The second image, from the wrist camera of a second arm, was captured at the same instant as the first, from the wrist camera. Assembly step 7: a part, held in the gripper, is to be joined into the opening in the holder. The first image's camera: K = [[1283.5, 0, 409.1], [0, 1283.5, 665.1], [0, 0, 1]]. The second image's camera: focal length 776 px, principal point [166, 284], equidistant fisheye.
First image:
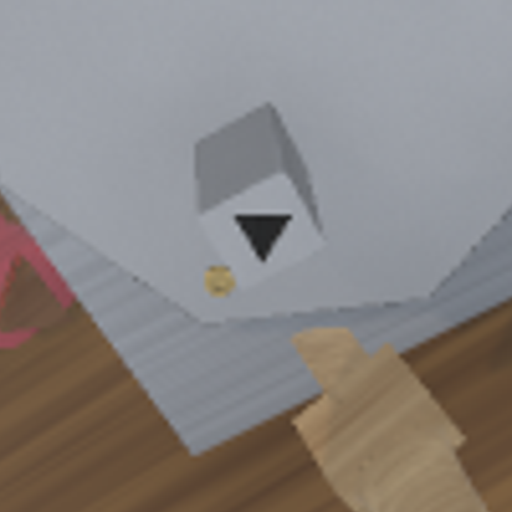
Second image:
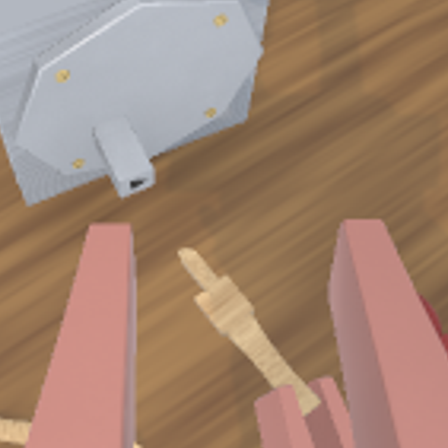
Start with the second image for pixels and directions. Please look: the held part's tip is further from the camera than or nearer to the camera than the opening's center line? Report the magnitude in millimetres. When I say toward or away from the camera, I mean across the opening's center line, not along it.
Further, 2.2 mm
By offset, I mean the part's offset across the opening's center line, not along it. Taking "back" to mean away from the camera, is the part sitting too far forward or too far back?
too far back
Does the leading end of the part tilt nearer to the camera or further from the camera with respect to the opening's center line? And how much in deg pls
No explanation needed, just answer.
Nearer, 3 degrees
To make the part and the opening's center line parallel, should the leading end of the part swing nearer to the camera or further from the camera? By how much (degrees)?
Further, 3 degrees
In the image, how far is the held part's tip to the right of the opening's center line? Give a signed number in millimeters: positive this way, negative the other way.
2.7
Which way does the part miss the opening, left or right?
right
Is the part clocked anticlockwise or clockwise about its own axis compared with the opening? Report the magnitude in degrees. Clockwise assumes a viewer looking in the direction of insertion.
Anticlockwise, 8 degrees
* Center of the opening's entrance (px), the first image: [262, 231]
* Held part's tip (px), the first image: [312, 336]
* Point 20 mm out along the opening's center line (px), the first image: [275, 313]
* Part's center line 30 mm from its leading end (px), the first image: [406, 474]
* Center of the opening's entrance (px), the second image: [137, 183]
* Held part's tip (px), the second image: [180, 250]
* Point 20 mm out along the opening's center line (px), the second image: [164, 237]
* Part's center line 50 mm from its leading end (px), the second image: [285, 382]
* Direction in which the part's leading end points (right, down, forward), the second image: [-0.59, -0.76, 0.27]
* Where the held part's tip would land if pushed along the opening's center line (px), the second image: [146, 182]
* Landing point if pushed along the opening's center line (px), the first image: [291, 231]
